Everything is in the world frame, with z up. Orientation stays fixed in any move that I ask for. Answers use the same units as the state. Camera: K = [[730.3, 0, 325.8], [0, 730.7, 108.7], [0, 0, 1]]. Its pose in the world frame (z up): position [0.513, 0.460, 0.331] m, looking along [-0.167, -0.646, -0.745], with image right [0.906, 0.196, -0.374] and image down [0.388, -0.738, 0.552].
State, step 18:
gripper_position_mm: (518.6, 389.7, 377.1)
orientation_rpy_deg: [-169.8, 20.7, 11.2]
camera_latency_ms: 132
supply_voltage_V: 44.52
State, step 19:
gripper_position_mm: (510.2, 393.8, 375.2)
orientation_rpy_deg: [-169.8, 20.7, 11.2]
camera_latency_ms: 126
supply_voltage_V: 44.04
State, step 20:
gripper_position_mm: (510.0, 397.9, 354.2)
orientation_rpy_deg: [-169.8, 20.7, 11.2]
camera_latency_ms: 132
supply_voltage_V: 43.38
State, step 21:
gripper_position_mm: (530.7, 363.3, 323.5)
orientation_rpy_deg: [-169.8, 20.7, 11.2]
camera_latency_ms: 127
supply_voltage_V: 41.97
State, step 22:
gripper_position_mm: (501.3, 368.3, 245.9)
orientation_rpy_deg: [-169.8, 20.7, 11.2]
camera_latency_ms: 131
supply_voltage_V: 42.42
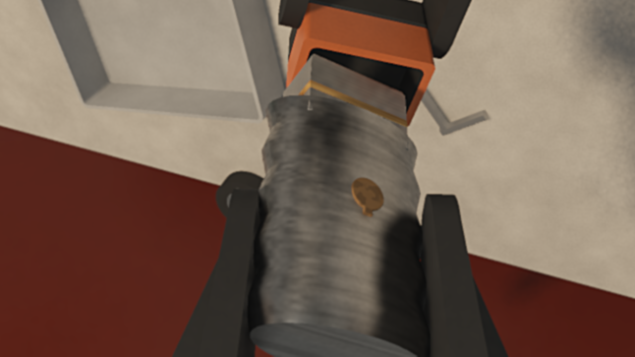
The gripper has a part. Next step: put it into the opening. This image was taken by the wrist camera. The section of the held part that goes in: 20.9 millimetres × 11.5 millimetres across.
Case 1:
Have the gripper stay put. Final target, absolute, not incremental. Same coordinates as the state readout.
(501.3, 368.3, 245.9)
